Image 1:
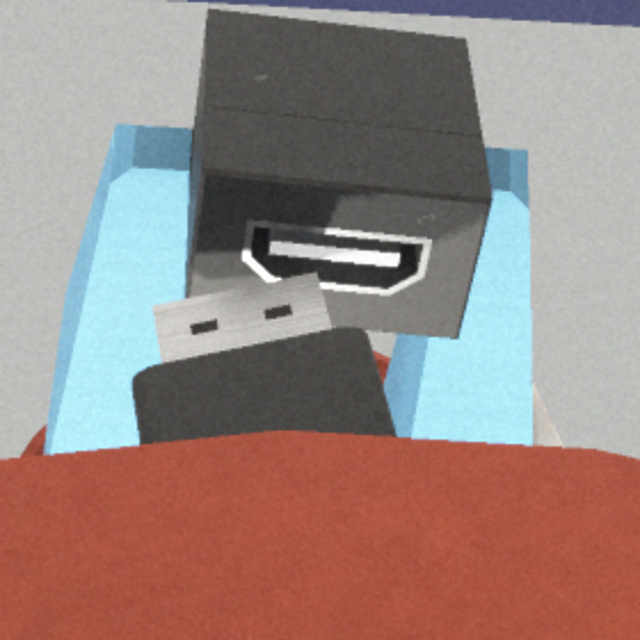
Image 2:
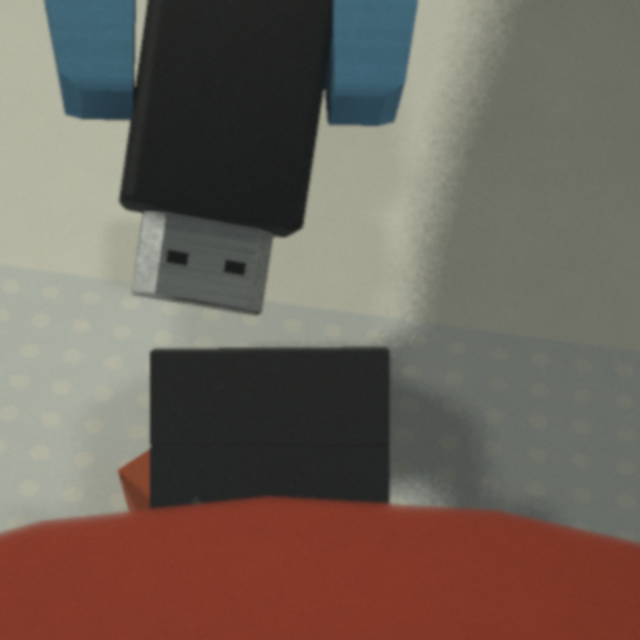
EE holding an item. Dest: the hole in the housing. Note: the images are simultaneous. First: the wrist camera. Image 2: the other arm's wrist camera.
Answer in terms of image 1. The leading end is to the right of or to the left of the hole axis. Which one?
left
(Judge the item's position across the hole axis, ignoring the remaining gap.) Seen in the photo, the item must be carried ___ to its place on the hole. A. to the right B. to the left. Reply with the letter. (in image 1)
A
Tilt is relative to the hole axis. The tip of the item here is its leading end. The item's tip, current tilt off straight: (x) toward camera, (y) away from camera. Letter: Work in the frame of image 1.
x
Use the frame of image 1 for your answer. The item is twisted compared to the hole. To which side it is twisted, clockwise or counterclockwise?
Counterclockwise
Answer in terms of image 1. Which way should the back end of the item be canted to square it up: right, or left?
It should be canted left.
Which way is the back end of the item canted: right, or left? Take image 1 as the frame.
It's canted right.
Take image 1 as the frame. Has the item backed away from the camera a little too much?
Yes
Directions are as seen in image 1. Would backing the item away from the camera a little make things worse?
Yes
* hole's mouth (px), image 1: (334, 259)
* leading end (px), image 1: (238, 307)
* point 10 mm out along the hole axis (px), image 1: (338, 330)
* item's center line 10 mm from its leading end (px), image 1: (255, 386)
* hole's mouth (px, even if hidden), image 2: (273, 354)
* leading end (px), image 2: (197, 304)
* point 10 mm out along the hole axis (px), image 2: (274, 261)
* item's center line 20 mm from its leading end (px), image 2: (224, 116)
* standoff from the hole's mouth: 5.1 mm
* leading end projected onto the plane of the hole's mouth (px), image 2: (197, 352)
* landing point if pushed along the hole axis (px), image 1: (238, 271)
